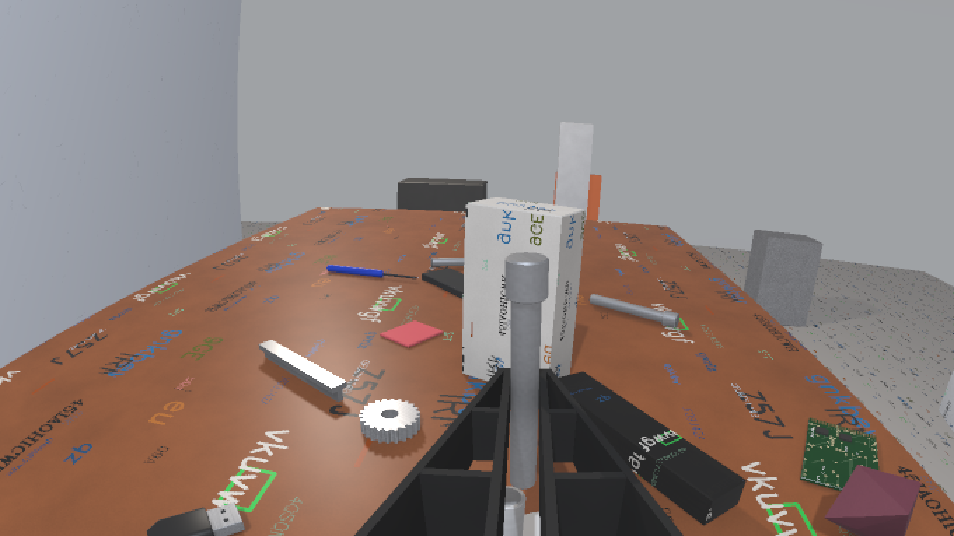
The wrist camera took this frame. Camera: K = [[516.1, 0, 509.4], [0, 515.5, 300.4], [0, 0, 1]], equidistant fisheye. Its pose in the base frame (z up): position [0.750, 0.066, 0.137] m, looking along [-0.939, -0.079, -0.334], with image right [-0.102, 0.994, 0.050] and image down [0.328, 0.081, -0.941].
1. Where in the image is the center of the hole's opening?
[507, 496]
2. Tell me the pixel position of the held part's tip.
[522, 483]
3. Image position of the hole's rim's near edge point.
[506, 505]
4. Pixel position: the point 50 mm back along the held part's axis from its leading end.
[525, 340]
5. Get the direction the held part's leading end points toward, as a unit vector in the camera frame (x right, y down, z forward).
[0.00, 0.94, 0.33]
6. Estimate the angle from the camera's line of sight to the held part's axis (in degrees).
50°
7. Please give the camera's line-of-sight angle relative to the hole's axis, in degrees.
49°
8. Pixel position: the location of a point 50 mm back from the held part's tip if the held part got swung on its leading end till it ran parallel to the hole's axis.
[533, 340]
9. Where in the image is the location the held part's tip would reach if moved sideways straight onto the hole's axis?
[508, 489]
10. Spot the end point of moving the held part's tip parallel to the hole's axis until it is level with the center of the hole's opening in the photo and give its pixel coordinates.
[522, 490]
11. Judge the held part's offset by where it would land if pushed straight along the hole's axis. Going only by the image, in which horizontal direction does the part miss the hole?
Rightward
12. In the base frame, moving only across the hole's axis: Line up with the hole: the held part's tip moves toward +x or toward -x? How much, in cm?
+x, 0.38 cm
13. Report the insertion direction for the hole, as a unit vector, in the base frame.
[0.00, 0.00, -1.00]
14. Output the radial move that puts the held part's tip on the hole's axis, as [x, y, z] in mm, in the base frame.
[3.8, -4.2, 0.0]
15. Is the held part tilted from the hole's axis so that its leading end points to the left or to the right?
Right
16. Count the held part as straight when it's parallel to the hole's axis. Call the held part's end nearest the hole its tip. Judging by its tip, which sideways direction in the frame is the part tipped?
Right
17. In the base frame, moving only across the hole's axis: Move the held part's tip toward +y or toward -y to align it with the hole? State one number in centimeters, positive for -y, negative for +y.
+0.42
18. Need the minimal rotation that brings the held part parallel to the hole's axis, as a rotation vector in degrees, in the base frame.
[-3, 0, 0]
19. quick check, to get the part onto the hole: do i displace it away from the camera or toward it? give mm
toward the camera, 3.6 mm
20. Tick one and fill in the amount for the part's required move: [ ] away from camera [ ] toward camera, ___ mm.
Toward camera, 3.6 mm
